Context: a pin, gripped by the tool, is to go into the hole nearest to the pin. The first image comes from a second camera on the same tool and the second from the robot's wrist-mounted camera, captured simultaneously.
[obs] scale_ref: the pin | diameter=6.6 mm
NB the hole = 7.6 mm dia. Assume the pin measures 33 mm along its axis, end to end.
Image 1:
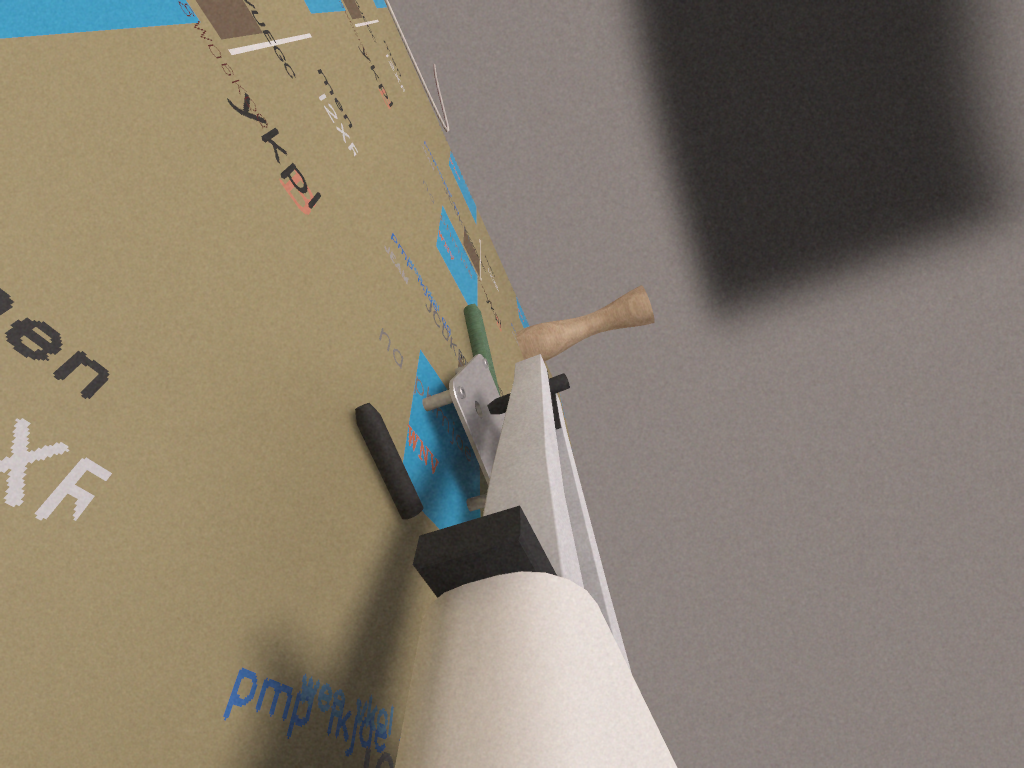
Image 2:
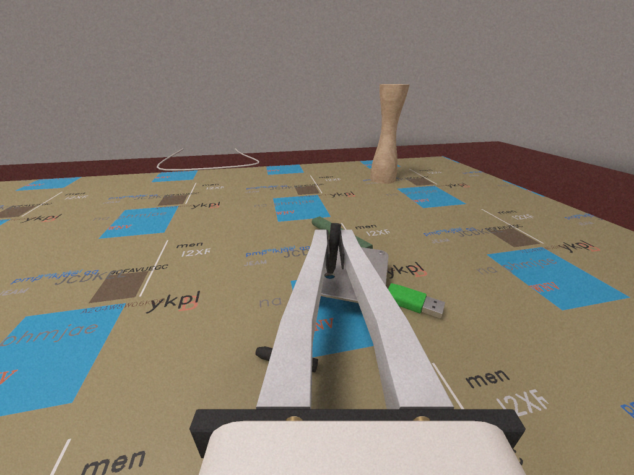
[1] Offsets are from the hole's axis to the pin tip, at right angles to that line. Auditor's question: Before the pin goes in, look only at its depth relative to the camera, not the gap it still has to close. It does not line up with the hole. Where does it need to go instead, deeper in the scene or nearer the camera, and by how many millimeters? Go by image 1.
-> Deeper in the scene, 2.8 mm
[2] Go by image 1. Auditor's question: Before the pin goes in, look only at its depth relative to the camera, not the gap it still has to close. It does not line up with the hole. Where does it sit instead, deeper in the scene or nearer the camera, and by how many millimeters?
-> Nearer the camera, 2.8 mm
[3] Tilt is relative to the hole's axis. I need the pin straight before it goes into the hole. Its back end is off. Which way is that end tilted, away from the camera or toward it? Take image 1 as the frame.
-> Away from the camera.
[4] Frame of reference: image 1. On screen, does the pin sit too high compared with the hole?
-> No
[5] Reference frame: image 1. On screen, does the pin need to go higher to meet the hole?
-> Yes
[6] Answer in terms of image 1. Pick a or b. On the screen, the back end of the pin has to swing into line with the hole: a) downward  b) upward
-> a
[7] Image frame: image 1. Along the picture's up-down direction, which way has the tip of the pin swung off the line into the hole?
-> Downward
